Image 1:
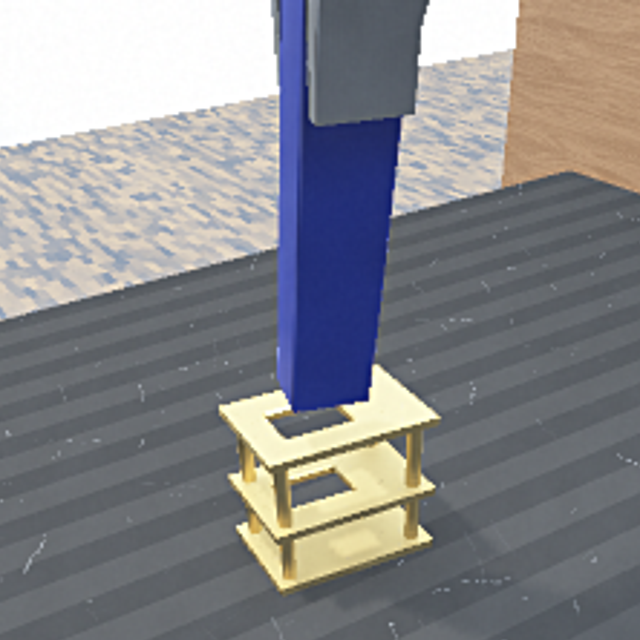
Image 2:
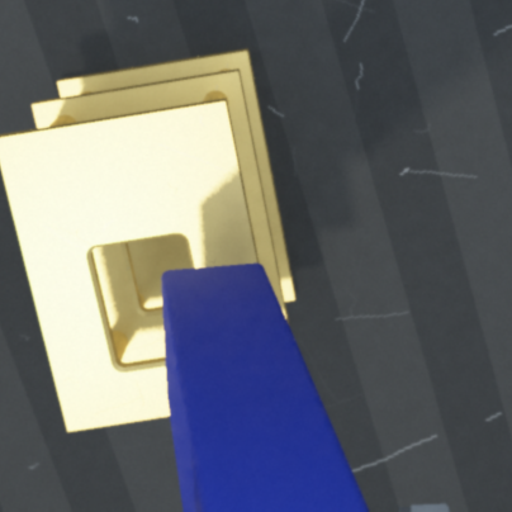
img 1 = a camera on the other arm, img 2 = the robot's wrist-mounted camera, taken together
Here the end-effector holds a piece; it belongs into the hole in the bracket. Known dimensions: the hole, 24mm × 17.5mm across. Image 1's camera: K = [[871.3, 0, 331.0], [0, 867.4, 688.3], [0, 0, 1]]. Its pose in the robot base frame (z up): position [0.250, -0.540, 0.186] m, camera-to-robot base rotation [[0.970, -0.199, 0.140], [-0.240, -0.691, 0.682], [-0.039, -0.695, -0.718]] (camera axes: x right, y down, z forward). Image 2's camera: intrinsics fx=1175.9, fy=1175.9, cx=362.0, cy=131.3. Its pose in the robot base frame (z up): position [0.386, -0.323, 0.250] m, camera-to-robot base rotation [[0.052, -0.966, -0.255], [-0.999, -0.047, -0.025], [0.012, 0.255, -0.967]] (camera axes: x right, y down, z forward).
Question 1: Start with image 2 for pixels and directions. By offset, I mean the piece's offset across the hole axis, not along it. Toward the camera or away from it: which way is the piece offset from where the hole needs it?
Toward
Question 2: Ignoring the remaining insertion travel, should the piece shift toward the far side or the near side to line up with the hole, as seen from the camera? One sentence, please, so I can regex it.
It should shift toward the far side.
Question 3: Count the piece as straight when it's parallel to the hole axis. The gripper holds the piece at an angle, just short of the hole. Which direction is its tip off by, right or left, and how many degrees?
Left, 10 degrees
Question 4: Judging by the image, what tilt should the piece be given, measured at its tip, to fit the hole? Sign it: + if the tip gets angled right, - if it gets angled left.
10°
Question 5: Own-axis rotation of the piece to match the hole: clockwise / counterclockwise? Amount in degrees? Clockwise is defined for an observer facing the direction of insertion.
9° counterclockwise
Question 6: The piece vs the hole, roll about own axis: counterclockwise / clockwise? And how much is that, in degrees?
9° clockwise
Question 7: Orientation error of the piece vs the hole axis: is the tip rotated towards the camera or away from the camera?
Away
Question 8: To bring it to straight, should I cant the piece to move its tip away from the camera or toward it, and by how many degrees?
Tip toward the camera, 6°
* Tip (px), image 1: (323, 388)
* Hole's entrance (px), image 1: (309, 416)
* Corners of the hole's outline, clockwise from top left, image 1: (263, 414), (331, 395), (356, 419), (285, 438)
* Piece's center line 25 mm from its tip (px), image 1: (328, 310)
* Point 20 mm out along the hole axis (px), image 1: (305, 355)
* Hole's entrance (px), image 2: (149, 303)
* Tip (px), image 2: (215, 333)
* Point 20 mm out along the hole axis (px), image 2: (130, 351)
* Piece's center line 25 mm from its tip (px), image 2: (232, 395)
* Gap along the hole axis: 16 mm
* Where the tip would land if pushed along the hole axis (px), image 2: (225, 296)
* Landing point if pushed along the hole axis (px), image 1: (325, 436)
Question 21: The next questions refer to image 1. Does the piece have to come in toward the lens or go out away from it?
out
